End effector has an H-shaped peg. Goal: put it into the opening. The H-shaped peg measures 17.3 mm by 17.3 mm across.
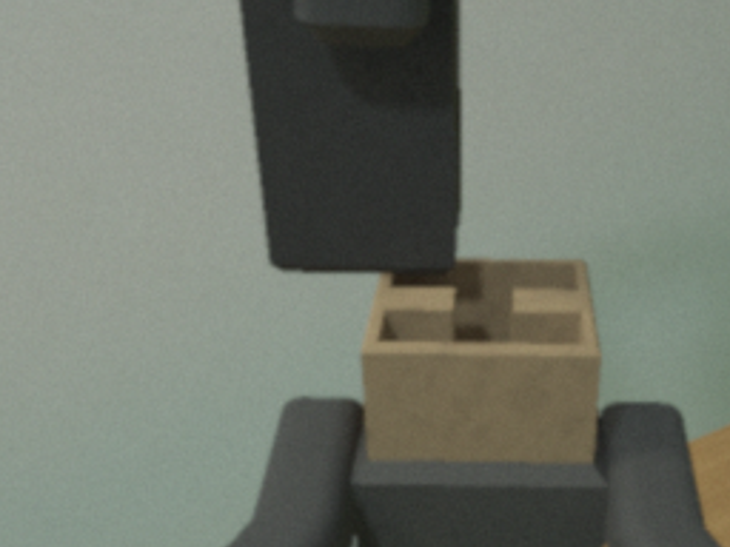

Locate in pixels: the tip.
(372, 245)
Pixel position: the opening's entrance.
(483, 299)
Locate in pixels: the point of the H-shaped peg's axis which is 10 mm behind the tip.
(367, 143)
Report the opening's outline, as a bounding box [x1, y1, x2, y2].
[379, 261, 585, 344]
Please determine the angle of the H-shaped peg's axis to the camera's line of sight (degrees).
70
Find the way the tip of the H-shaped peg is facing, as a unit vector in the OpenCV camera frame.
[-0.01, 0.82, 0.57]
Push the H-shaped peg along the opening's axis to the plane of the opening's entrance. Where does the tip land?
(372, 248)
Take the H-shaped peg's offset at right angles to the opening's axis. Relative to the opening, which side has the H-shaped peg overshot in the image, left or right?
Left
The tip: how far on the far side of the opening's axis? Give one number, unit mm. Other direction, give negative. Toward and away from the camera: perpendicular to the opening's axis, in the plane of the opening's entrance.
+12.6
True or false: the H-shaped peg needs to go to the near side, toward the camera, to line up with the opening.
True
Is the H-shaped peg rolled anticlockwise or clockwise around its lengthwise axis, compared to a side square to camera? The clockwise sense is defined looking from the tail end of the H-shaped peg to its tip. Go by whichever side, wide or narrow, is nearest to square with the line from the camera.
clockwise
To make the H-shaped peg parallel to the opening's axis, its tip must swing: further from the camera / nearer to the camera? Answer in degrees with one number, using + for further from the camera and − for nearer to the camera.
+1
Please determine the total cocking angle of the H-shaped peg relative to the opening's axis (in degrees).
1
